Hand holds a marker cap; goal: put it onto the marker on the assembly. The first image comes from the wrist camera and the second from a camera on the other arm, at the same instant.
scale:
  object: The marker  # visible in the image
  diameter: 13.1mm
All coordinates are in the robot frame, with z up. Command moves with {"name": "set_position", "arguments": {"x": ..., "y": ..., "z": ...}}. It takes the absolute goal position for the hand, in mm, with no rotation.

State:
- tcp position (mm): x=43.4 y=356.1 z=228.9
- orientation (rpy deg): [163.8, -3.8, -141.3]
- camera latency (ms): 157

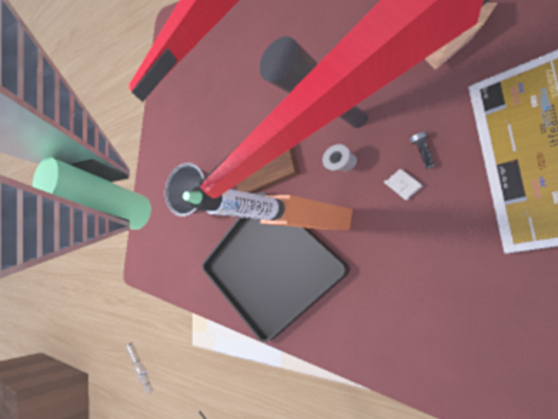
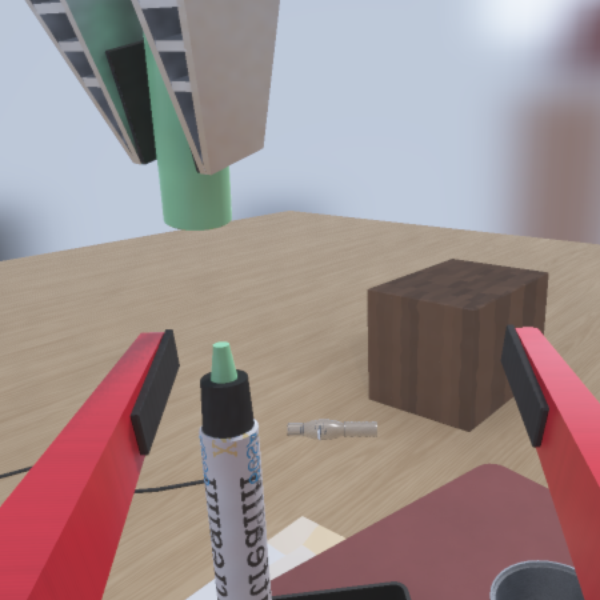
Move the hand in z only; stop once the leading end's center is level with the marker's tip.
{"name": "set_position", "arguments": {"x": 43.4, "y": 356.1, "z": 199.7}}
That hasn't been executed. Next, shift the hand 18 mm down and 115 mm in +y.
{"name": "set_position", "arguments": {"x": 43.4, "y": 471.1, "z": 210.9}}
